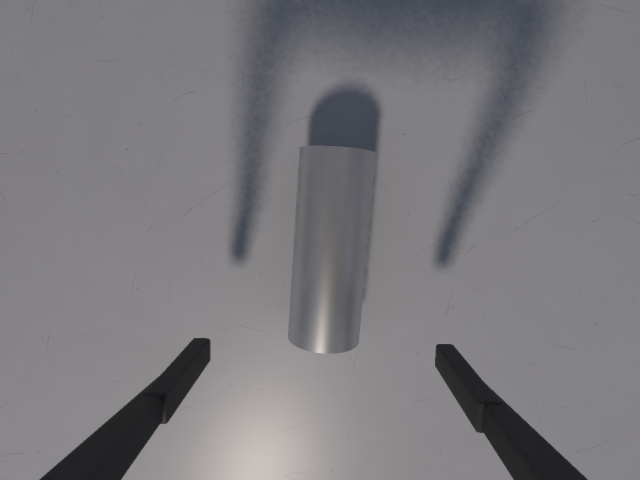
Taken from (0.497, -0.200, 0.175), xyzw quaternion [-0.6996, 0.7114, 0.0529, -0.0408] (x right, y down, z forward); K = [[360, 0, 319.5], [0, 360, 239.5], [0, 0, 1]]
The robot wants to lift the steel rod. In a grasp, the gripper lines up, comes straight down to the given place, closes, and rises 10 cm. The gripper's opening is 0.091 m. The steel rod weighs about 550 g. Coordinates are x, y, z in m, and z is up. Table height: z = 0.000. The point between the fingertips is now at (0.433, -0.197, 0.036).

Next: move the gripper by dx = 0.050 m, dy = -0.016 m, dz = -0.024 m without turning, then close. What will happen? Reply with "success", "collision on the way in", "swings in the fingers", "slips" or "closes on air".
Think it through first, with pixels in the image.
Open fingertips: (255, 222) and (457, 226)
Their height above the table: 0.013 m
Way in: clear.
The fingers overlap it by 0.020 m from their tips.
Width at the pads: 0.033 m
Once gripped, the pads press on it about 5° from head-on.
Weight: about 550 g
Center of mass: (330, 247), 0.010 m horizontally from the middle of where it's gripped
The pads can hold that.
Answer: success

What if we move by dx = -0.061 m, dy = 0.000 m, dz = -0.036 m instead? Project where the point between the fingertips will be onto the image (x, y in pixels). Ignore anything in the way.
(325, 431)

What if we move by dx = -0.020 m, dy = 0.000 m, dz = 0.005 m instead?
(323, 404)

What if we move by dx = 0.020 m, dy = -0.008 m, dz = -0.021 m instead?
(339, 290)
